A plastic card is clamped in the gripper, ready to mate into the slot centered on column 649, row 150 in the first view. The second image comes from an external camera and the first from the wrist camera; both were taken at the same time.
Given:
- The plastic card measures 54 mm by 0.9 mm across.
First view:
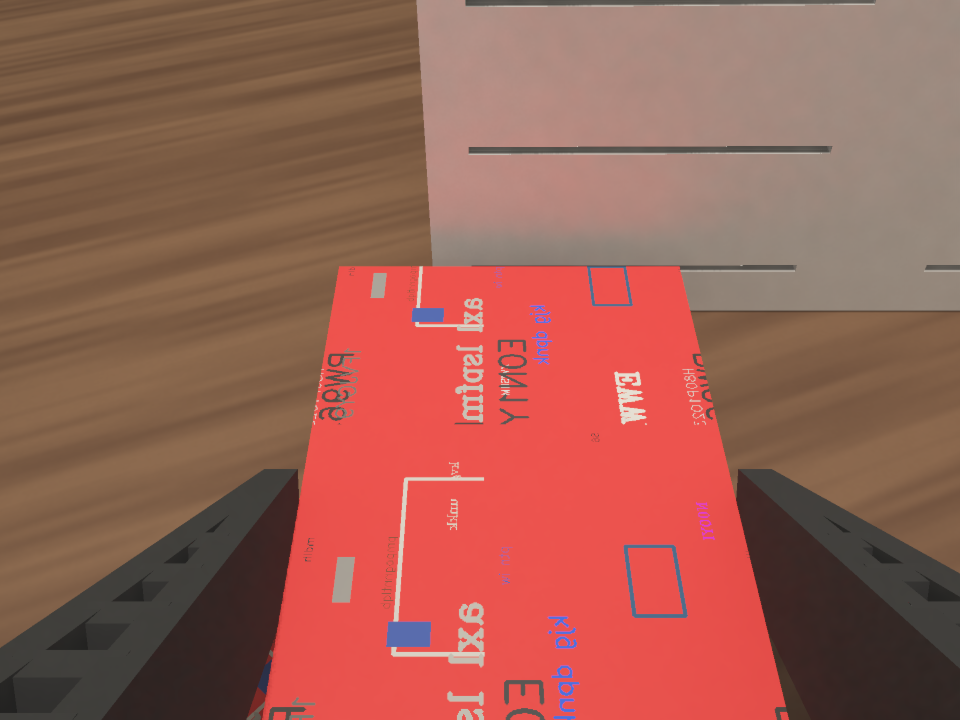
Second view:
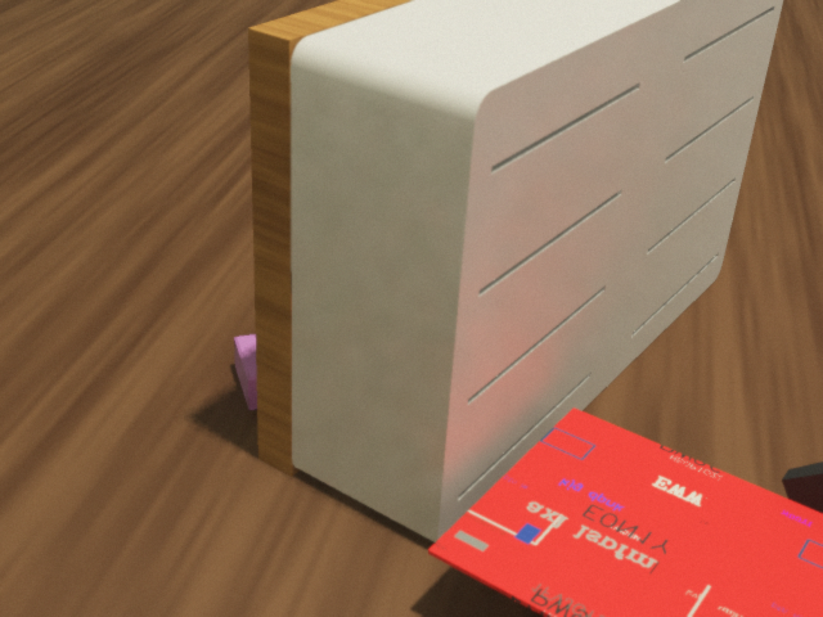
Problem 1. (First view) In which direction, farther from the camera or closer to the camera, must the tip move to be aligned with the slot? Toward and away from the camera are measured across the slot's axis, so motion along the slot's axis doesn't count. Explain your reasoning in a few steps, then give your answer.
The first view: tip at (509, 267), slot at (649, 150)
The second view: tip at (506, 473), slot at (542, 339)
Let g be the gap along the axis, d the offset away from the first view's camera, and s the offset to the right in the first view
s ≈ -23.3 mm
In the first view it looks 12.3 mm out along the axis: 0.55 g + 0.83 d + 0.12 s = 12.3
In the second view it looks 3.4 mm out along the axis: 0.93 g + 0.25 d + 0.27 s = 3.4
Solving: g = 6.7 mm, d = 13.7 mm
=> closer

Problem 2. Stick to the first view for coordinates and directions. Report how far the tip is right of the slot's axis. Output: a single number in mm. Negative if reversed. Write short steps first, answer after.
Tip at (509, 267), slot at (649, 150)
Gap along the axis ≈ 6.5 mm
Pushed straight in, it lands at (508, 242)
Its miss has a component of 149.4 px left
Scale that way ≈ 6.4 px/mm
Offset = 149.4 / 6.4 = 23.3 mm
=> -23.3

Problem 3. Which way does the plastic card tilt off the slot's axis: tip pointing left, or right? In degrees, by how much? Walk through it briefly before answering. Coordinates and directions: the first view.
Tip at (509, 267)
50 mm back along its center line: (518, 531)
If it were straight, that would be at (513, 531)
The difference has a component of 4.8 px right
At about 8.24 px/mm, that's 4.8 / 8.24 = 0.6 mm
Its rear end leans asin(0.6 / 50) = 1° that way, so its tip points left
=> left, 1°

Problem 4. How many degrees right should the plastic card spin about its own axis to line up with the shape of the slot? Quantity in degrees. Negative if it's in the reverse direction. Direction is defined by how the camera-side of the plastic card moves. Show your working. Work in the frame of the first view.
Across its tip, its midline runs from (348, 267) to (670, 267)
Matched to the slot, that would run from (348, 269) to (670, 266)
So it's rolled about 1° right
=> -1
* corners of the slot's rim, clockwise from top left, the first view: (474, 147), (826, 145), (823, 153), (475, 154)
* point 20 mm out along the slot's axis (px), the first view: (667, 231)
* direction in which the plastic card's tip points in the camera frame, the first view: [0.00, -0.71, 0.71]
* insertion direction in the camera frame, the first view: [0.01, -0.71, 0.71]
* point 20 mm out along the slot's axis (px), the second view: (633, 377)
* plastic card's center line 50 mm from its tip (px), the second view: (760, 593)
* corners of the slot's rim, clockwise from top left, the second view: (471, 396), (603, 286), (602, 292), (470, 402)
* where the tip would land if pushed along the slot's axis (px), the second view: (478, 459)

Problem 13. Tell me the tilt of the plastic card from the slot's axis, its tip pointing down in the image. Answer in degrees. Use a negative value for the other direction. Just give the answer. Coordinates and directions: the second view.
0
